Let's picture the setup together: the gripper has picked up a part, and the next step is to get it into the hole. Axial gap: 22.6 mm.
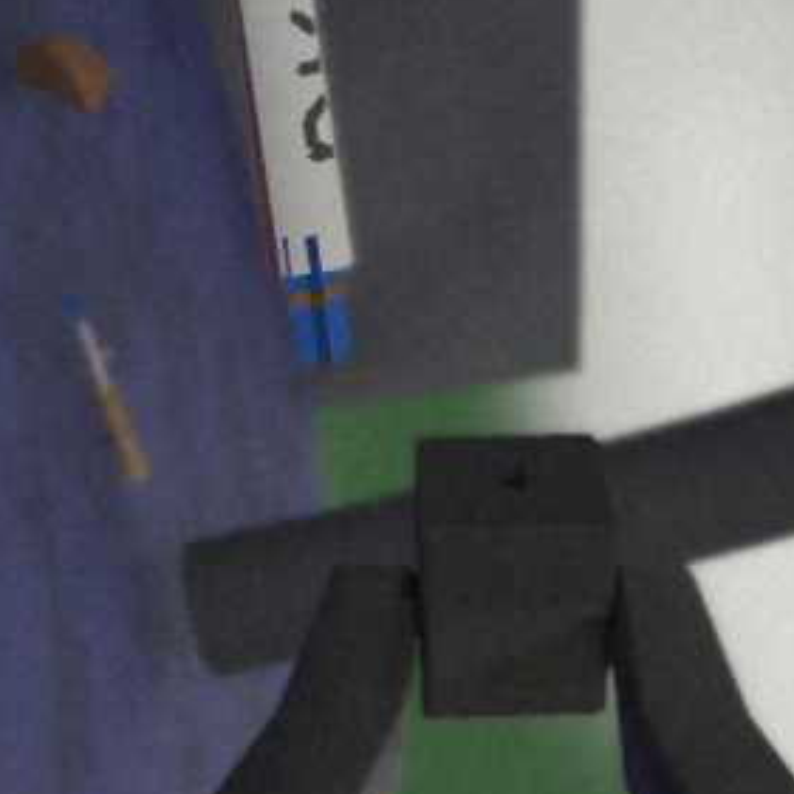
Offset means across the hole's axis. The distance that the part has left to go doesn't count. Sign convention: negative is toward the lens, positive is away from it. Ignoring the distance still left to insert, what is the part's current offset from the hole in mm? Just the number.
-19.3
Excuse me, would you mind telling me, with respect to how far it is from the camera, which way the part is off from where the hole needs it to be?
Too near the camera
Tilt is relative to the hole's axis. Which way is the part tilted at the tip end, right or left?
Right
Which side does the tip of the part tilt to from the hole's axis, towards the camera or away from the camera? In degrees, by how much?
Towards, 2°
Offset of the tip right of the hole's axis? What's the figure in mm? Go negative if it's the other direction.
-16.3
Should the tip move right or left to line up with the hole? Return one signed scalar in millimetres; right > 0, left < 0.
16.3
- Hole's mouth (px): (512, 477)
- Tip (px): (323, 355)
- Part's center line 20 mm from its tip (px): (287, 105)
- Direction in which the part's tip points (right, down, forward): [0.08, 0.85, 0.52]
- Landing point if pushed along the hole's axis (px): (335, 591)
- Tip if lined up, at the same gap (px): (515, 259)
